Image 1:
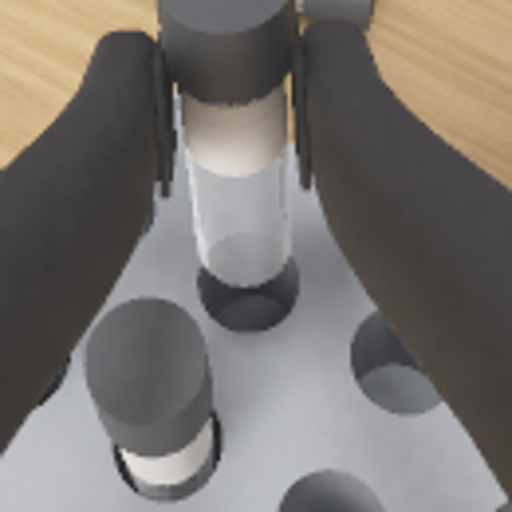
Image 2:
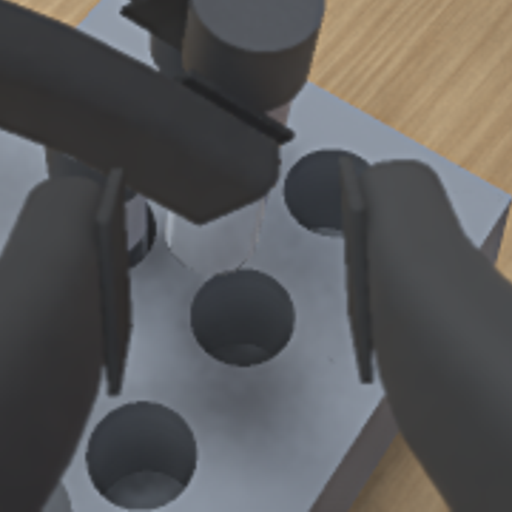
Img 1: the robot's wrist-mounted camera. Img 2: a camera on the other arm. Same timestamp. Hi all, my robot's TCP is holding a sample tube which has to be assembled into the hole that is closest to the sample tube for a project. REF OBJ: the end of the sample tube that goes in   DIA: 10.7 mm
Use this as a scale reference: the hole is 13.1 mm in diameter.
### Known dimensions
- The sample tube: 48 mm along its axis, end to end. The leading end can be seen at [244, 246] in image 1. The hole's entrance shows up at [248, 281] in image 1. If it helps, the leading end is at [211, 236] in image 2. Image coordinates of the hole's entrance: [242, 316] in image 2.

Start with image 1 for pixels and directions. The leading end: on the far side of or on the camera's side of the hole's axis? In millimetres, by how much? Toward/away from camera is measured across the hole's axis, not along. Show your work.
Image 1: leading end at [244, 246], hole at [248, 281]
Image 2: leading end at [211, 236], hole at [242, 316]
Let g be the gap along the axis, d the offset away from image 1's camera, and s the offset to the right in image 1
s ≈ -0.1 mm
In image 1 it looks 3.8 mm out along the axis: 0.38 g + 0.93 d = 3.8
In image 2 it looks 8.8 mm out along the axis: 0.44 g + 0.01 d - 0.9 s = 8.8
Solving: g = 19.9 mm, d = -4.0 mm
=> 4.0 mm to the camera's side
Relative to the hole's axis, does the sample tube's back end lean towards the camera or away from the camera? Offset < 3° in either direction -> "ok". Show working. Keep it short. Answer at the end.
Leading end at [244, 246]
30 mm back along its center line: [232, 92]
If it were straight, that would be at [231, 118]
The difference has a component of 26.0 px away from the camera
At about 9.1 px/mm, that's 26.0 / 9.1 = 2.9 mm
Its back end leans asin(2.9 / 30) = 6° that way, so its leading end points towards the camera
=> Away
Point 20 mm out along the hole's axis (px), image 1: [241, 212]
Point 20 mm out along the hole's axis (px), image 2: [245, 236]
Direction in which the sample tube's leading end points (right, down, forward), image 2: [-0.09, 0.65, 0.75]
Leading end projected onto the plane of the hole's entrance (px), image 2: [210, 315]
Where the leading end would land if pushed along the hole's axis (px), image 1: [251, 312]
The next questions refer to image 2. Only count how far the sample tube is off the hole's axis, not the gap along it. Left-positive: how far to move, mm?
-3.9 mm
